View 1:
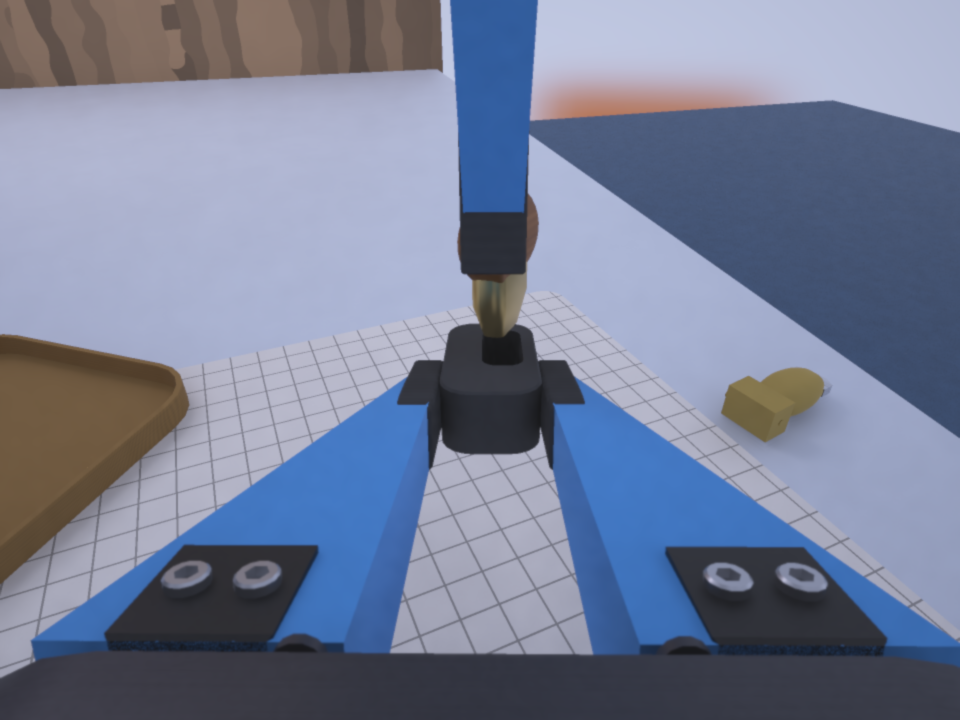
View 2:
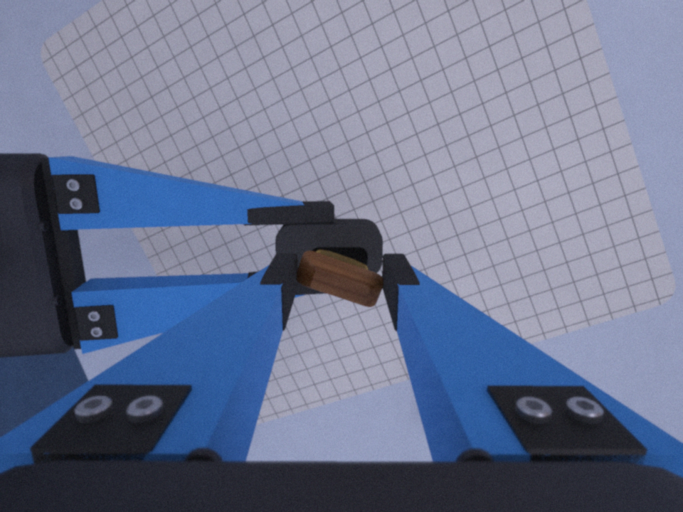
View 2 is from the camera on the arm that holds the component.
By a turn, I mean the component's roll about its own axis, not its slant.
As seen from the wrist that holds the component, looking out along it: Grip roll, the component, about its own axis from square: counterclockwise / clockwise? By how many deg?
19° clockwise
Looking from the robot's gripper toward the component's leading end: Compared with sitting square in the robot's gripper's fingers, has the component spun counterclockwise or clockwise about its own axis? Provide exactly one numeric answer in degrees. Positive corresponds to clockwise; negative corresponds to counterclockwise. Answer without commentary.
19
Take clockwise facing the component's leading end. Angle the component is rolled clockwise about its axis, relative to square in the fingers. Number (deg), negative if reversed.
-19
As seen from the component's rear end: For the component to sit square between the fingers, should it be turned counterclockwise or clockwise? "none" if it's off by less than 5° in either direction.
Counterclockwise
